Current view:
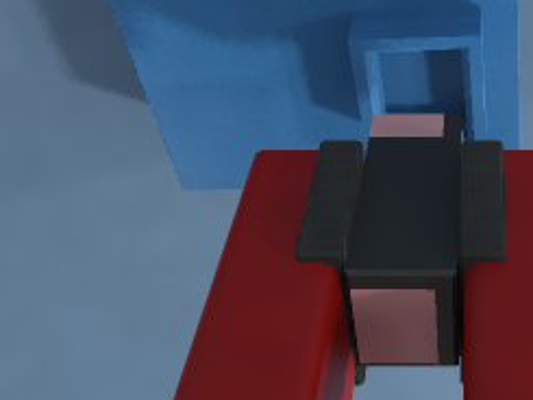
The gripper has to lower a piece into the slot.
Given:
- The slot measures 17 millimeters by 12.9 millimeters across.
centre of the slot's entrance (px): (421, 101)
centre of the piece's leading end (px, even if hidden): (420, 157)
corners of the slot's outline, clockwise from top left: (370, 56), (461, 53), (467, 142), (384, 145)
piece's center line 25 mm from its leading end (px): (406, 302)
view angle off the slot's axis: 39°
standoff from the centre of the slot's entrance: 11 mm
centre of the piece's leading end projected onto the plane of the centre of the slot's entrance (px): (424, 105)
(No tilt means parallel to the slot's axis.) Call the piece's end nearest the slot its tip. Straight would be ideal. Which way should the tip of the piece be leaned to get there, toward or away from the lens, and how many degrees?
Toward the lens, 4°
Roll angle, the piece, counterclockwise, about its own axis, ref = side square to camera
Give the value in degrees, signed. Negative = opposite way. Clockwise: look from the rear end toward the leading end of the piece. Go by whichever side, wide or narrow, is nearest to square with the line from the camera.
7
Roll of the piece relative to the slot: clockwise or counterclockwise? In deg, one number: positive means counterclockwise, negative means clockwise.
-3
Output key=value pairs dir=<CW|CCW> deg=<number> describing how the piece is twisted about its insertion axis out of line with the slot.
dir=CW deg=3
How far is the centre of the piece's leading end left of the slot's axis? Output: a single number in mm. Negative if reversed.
-1
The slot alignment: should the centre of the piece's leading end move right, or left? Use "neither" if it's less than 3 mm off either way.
neither
